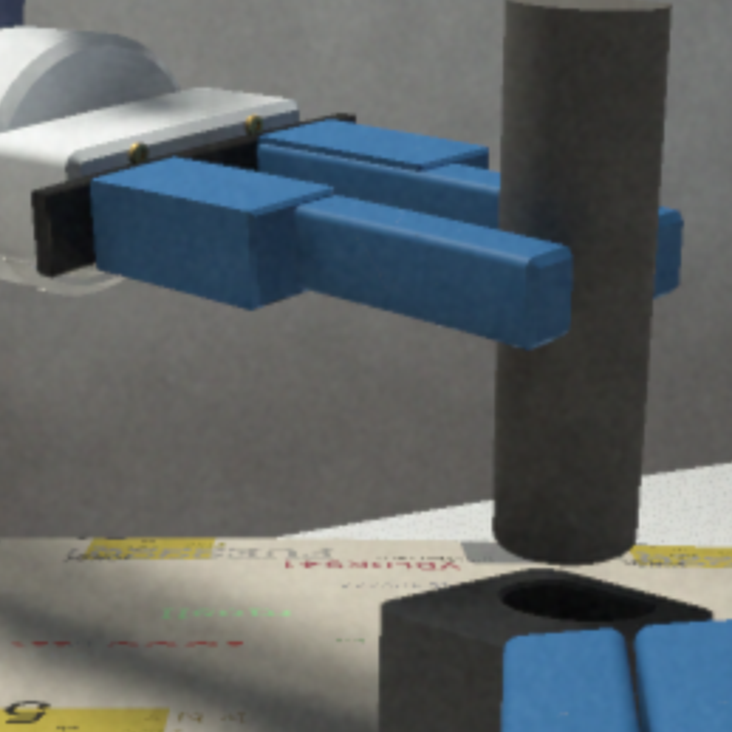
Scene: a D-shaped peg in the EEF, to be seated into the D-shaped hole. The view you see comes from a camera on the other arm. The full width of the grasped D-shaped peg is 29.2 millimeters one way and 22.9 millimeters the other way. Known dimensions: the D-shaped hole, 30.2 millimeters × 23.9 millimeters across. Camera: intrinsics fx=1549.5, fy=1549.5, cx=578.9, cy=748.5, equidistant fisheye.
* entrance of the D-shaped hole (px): (577, 599)
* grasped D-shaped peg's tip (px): (564, 532)
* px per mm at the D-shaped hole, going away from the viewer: 1.3
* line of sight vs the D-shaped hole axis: 75 degrees
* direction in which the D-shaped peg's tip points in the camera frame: [-0.04, 0.82, 0.57]
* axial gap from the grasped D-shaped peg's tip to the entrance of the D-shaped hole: 12.2 mm
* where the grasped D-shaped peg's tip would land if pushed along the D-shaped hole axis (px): (561, 590)

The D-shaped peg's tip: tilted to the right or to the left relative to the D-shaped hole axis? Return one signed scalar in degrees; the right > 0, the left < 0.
1

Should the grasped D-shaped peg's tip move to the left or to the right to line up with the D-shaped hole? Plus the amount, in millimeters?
right, 3.3 mm

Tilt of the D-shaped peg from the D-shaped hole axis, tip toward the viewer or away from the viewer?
away

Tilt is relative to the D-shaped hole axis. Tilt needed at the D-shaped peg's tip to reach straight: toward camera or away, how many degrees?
Toward, 14°

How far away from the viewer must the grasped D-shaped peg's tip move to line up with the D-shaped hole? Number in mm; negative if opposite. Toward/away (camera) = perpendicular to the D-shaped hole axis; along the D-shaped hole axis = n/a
-5.9

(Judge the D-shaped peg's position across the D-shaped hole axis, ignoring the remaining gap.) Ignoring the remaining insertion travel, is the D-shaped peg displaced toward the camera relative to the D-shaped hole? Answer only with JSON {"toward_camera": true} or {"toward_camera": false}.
{"toward_camera": false}
